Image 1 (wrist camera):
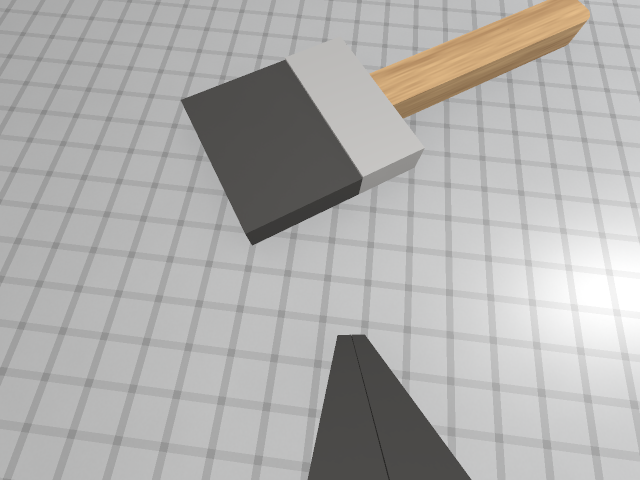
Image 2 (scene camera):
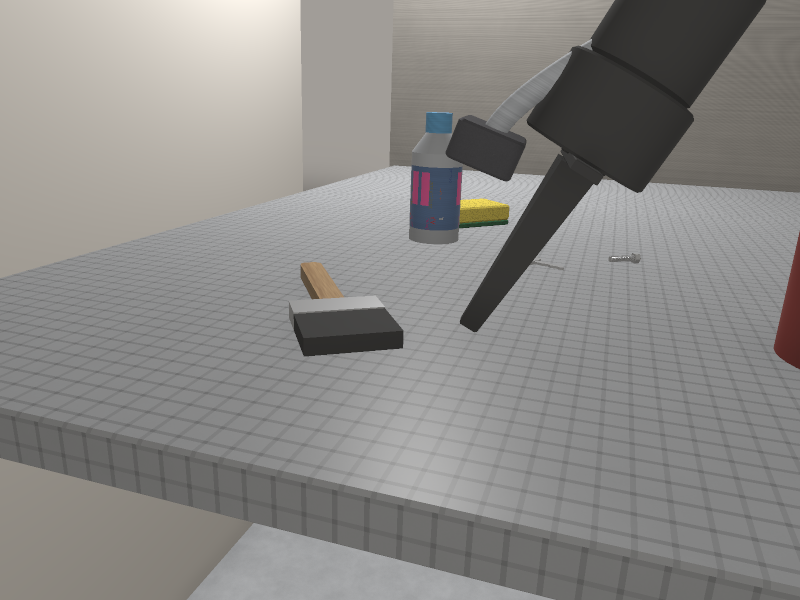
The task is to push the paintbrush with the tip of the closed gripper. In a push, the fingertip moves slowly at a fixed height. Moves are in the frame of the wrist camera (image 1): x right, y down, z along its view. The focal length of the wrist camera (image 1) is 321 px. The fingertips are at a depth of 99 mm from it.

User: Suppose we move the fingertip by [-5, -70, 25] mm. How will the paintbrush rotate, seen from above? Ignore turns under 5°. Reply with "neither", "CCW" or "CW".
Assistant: CW
